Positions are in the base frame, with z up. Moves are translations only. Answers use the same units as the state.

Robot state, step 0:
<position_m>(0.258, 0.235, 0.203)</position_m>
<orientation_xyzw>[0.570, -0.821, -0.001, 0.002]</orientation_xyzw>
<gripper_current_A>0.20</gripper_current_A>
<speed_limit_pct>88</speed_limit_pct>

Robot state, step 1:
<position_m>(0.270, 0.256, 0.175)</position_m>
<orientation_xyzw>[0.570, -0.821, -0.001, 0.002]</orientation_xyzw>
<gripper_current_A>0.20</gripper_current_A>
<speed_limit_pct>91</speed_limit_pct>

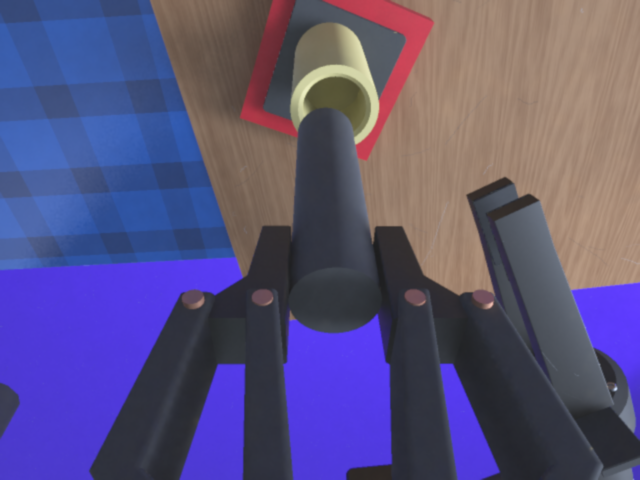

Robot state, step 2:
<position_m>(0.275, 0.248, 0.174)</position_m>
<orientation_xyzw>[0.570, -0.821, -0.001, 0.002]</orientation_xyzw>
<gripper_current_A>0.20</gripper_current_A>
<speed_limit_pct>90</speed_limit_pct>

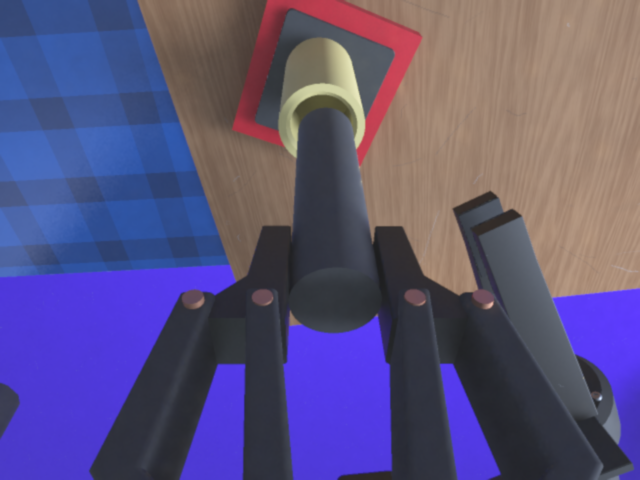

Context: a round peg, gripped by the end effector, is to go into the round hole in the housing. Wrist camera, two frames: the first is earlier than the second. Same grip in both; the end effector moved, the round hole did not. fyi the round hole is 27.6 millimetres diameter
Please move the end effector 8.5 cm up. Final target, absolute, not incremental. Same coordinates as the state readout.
(0.275, 0.248, 0.259)
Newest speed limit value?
90%
